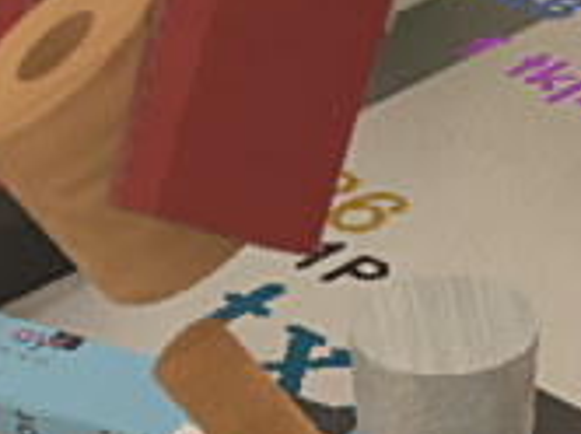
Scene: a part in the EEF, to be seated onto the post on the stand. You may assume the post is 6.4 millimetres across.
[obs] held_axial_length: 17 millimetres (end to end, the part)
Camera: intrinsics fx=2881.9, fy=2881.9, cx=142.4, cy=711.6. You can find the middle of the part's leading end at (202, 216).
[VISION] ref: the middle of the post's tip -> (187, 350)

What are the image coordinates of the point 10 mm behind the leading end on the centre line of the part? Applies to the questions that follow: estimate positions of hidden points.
(114, 115)
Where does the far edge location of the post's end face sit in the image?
(175, 335)
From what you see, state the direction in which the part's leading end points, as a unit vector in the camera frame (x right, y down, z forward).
[0.61, 0.61, 0.50]
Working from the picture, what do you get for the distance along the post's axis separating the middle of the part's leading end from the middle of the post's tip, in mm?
6.4
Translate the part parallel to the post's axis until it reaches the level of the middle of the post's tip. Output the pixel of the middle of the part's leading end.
(256, 278)
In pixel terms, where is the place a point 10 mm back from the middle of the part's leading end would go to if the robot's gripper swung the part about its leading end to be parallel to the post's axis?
(114, 114)
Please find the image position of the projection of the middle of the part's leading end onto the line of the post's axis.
(132, 289)
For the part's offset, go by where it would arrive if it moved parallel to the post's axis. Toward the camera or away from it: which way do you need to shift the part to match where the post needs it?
Toward
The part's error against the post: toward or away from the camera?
Away
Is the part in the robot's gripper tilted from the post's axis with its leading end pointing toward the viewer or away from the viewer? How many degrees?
0°
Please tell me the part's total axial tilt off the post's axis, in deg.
0
